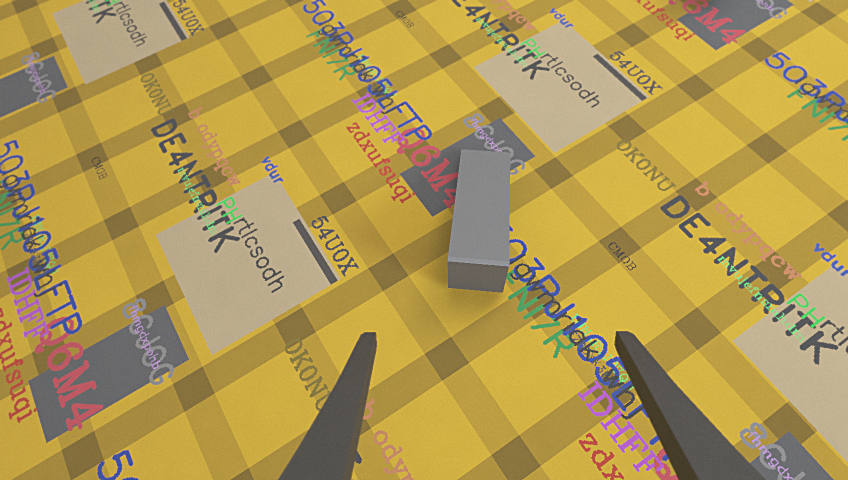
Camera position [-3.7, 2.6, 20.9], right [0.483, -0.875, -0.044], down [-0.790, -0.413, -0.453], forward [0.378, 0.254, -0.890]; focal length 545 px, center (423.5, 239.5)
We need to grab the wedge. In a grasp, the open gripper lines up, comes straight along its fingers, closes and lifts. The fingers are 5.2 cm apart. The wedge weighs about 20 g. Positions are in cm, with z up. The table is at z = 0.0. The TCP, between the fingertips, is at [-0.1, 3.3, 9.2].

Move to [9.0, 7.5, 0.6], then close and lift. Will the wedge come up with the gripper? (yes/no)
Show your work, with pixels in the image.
Open fingertips: [426, 176] and [544, 174]
Their height above the table: 0.6 cm
Way in: clear.
The fingers overlap it by 1.3 cm from their tips.
Width at the pads: 2.3 cm
Once gripped, the pads press on it about 10° from head-on.
Weight: about 20 g
Center of mass: [480, 226]
The pads can hold that.
Answer: yes

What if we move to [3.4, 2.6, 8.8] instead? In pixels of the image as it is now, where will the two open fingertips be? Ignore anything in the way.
[478, 235] and [691, 232]

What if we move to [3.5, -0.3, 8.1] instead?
[584, 293] and [801, 292]
